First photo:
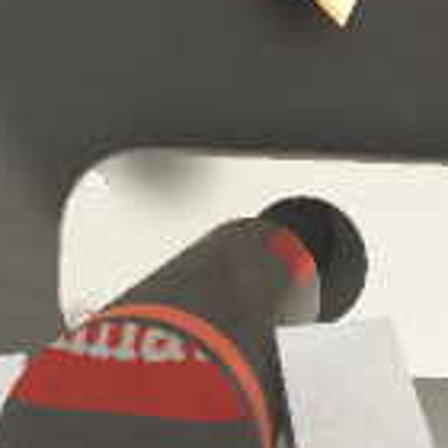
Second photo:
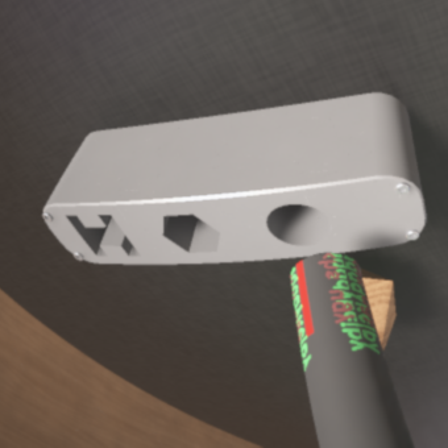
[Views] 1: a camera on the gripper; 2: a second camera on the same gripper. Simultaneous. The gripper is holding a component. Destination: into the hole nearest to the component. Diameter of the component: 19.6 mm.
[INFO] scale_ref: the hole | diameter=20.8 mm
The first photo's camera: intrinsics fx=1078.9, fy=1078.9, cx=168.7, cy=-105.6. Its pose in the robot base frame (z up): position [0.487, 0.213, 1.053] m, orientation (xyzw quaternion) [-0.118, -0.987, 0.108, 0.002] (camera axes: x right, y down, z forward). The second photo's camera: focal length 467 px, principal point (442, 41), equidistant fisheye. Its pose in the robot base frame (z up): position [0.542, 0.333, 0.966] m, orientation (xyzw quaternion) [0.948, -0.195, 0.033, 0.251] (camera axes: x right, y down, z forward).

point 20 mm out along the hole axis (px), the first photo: (317, 278)
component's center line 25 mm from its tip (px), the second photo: (340, 345)
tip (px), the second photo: (324, 270)
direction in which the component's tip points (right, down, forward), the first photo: [0.19, 0.19, 0.96]
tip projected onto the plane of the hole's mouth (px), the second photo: (325, 219)
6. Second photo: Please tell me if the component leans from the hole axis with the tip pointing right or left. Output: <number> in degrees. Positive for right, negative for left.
-9
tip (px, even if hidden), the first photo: (253, 286)
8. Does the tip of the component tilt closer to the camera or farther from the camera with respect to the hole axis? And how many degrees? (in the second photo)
4° farther
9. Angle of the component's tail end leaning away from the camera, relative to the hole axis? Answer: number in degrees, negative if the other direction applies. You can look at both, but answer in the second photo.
-4
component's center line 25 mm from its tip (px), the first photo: (230, 318)
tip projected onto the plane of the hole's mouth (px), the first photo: (246, 269)
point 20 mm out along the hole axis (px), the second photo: (295, 278)
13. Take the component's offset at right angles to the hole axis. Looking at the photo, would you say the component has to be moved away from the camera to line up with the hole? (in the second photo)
Yes
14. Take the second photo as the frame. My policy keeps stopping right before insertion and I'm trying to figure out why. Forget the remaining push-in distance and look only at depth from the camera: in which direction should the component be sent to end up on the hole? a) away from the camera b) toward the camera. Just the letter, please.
a
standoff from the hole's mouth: 19.1 mm
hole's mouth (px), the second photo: (299, 226)
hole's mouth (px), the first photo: (303, 262)
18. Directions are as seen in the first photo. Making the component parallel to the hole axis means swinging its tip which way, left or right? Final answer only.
left
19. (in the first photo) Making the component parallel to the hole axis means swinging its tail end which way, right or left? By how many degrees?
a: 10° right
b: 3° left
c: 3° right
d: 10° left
a
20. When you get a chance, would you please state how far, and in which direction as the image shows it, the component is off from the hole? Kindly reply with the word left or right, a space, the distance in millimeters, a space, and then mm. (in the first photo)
left 9.2 mm
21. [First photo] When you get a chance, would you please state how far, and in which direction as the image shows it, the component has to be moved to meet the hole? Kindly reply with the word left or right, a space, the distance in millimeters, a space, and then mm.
right 9.2 mm
